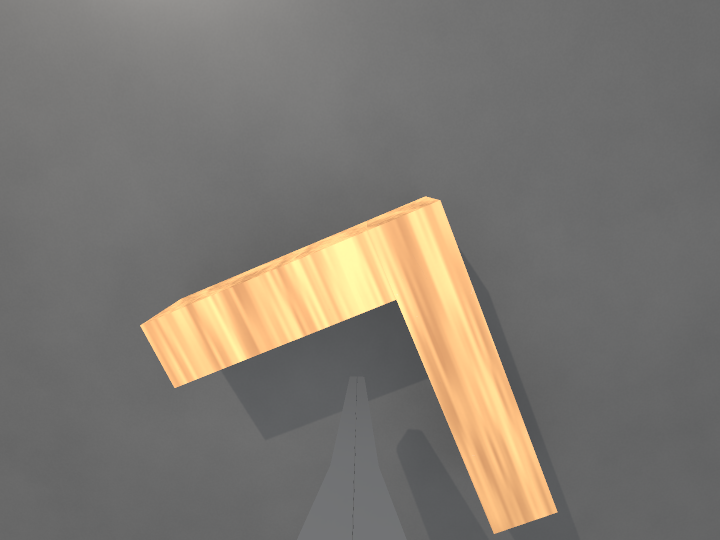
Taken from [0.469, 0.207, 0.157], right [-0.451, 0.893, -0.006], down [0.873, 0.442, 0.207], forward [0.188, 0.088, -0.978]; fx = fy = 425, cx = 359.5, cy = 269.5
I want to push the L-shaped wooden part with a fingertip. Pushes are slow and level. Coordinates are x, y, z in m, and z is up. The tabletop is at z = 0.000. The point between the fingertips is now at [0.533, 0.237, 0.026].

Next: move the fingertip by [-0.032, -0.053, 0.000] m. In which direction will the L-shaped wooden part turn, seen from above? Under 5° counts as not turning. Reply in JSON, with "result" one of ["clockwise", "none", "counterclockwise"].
{"result": "clockwise"}

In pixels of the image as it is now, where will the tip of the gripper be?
[251, 238]

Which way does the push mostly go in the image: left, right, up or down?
up

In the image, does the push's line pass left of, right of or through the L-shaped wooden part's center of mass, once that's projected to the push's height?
Left of it

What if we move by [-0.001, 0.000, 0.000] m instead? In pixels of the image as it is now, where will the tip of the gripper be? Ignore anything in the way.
[357, 391]

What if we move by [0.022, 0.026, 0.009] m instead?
[396, 492]
